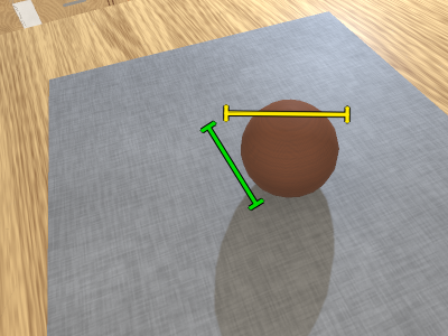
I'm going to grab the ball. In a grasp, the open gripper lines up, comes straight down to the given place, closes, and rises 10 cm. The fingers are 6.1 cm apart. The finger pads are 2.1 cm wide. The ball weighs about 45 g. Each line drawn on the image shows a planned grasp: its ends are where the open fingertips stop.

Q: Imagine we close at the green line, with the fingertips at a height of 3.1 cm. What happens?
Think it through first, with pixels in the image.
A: Open fingertips: (208, 126) and (256, 204)
Way in: clear.
The fingers overlap it by 0.7 cm from their tips.
They only catch its edge, so the first finger pushes it aside.
Answer: A finger catches its edge, and pushes it aside.
